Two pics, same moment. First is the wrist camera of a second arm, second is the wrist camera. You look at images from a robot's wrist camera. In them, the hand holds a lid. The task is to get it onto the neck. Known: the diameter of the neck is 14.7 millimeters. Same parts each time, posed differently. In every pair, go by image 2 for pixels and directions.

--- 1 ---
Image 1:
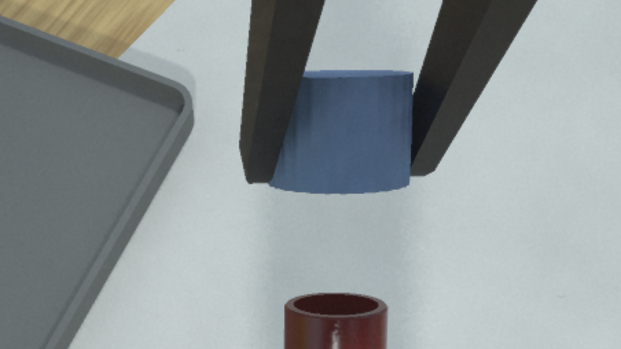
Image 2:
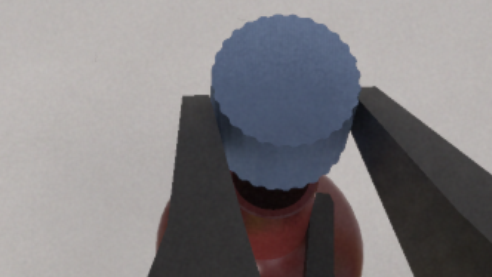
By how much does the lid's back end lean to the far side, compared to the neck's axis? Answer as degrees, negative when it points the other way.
0.0

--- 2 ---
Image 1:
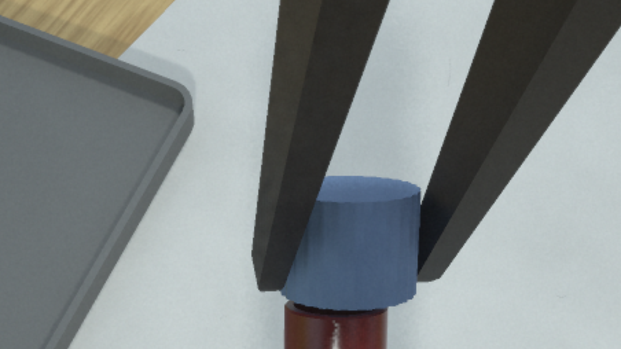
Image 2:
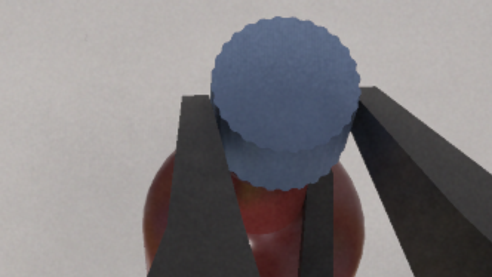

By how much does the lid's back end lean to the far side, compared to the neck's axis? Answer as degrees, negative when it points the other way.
-2.5
